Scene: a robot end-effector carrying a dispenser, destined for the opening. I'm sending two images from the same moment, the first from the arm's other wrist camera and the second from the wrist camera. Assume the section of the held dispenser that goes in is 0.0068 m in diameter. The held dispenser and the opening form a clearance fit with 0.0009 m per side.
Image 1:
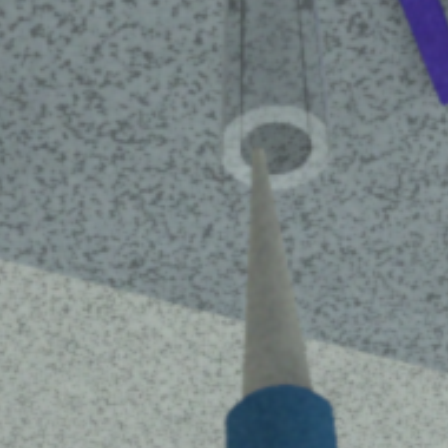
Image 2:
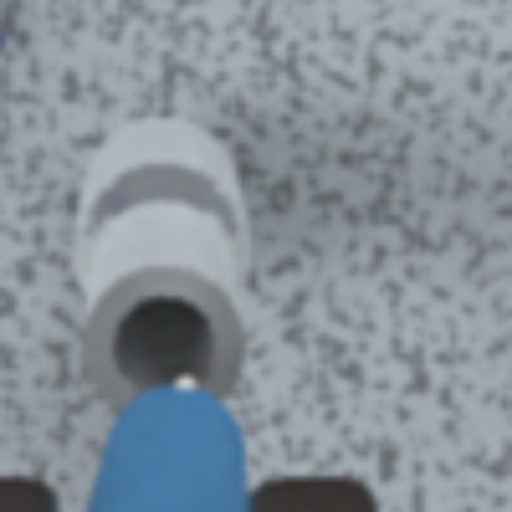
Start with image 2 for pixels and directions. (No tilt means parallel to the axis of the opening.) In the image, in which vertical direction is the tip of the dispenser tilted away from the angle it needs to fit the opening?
Down
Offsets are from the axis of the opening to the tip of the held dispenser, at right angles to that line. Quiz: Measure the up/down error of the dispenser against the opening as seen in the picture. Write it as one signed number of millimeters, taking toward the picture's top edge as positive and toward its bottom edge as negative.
-2.6 mm
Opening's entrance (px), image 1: (276, 149)
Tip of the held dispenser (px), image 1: (258, 150)
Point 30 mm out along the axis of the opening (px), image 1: (284, 362)
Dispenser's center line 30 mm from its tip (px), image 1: (276, 385)
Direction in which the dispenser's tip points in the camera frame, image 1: [-0.12, -0.66, 0.74]
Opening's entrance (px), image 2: (164, 346)
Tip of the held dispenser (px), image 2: (186, 385)
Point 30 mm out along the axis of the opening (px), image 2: (166, 433)
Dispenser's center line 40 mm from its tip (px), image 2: (173, 474)
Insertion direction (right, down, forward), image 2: [0.00, -0.01, 1.00]
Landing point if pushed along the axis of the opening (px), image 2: (185, 378)
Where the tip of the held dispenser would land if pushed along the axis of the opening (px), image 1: (258, 134)
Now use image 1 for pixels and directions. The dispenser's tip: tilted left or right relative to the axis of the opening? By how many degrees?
Left, 2 degrees
